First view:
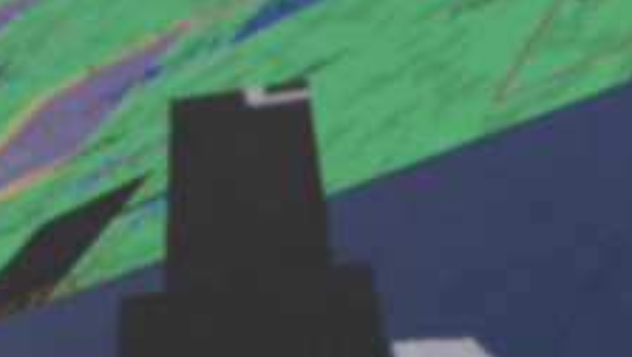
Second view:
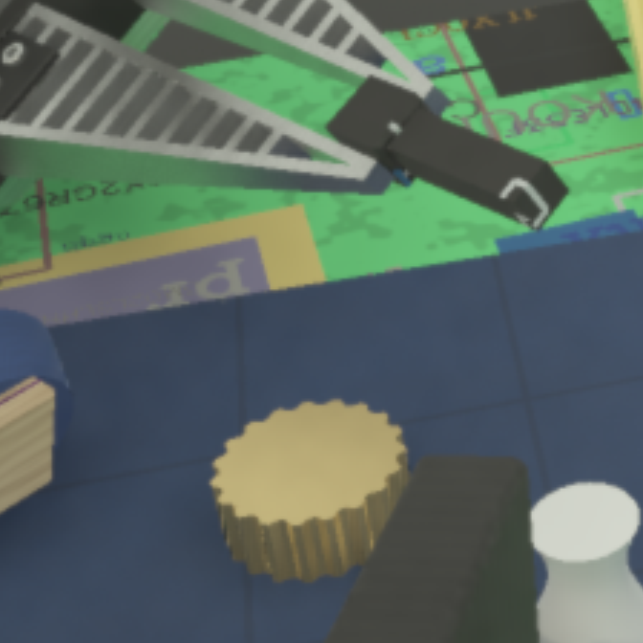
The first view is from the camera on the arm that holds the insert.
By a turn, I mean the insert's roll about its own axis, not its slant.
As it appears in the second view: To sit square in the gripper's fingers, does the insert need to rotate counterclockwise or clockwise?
Counterclockwise
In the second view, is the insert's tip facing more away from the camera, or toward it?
Toward
